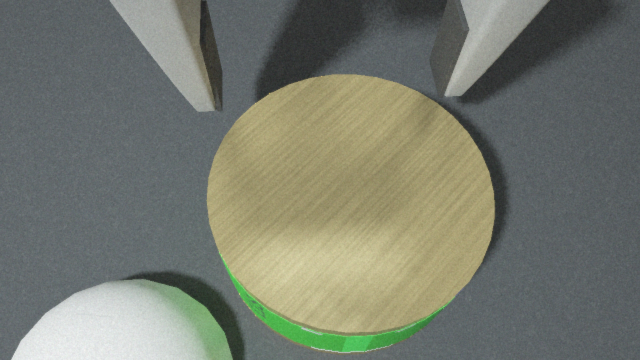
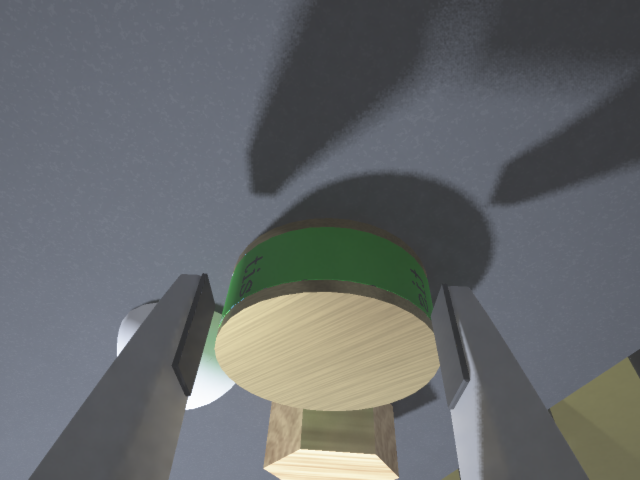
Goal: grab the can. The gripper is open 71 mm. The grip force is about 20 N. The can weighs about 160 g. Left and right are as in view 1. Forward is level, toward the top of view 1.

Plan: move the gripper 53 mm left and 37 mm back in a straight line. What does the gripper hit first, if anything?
The can
